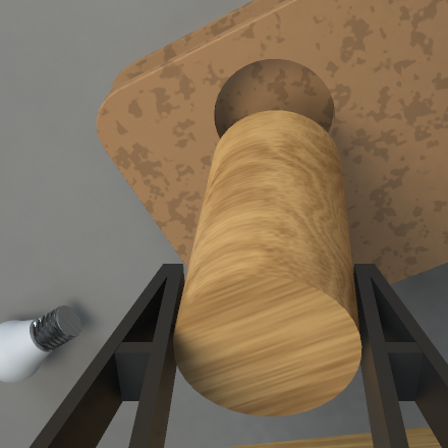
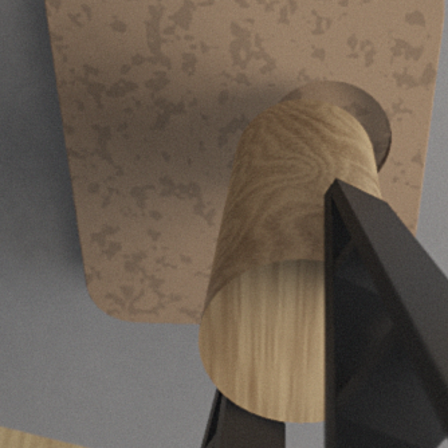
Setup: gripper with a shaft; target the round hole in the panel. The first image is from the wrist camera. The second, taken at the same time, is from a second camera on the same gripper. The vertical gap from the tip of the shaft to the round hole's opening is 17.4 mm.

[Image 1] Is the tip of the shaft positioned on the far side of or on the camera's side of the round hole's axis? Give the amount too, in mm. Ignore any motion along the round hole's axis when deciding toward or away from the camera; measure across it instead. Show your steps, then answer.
Image 1: tip at (276, 169), round hole at (274, 117)
Image 2: tip at (304, 164), round hole at (327, 140)
Let g be the gap along the axis, d the offset away from image 1's camera, and s the offset to the right in image 1
s ≈ 0.3 mm
In image 1 it looks 12.5 mm out along the axis: 0.4 g + 0.92 d = 12.5
In image 2 it looks 5.1 mm out along the axis: 0.44 g - 0.46 d + 0.77 s = 5.1
Solving: g = 17.4 mm, d = 6.0 mm
Answer: far side, 6.0 mm

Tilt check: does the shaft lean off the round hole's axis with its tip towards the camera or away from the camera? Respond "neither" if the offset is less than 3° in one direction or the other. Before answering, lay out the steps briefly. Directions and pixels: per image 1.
If it were straight, the shaft would be seen about 28° from end-on
It's seen about 29° from end-on
Its back end leans 29 - 28 = 1° away from the camera, so its tip points towards the camera
Answer: neither

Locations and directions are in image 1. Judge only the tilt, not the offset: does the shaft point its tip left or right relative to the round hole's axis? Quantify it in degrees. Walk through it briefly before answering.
Tip at (276, 169)
50 mm back along its center line: (269, 303)
If it were straight, that would be at (279, 299)
The difference has a component of 10.0 px left
At about 5.56 px/mm, that's 10.0 / 5.56 = 1.8 mm
Its back end leans asin(1.8 / 50) = 2° that way, so its tip points right
Answer: right, 2°

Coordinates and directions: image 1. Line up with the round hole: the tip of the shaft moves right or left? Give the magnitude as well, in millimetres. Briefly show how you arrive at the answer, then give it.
Tip at (276, 169), round hole at (274, 117)
Gap along the axis ≈ 17.4 mm
Pushed straight in, it lands at (275, 139)
Its miss has a component of 1.0 px right
Scale that way ≈ 3.82 px/mm
Offset = 1.0 / 3.82 = 0.3 mm
Answer: left, 0.3 mm
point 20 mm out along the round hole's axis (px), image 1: (275, 151)
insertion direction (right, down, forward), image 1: [0.00, -0.52, 0.85]
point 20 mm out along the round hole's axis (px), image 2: (329, 180)
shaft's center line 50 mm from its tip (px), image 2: (302, 297)
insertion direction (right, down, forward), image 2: [0.01, -0.51, 0.86]
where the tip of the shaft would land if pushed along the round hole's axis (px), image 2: (304, 131)

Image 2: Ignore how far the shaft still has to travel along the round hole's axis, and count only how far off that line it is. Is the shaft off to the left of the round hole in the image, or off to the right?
It's off to the left.

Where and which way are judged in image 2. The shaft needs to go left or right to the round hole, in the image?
Right
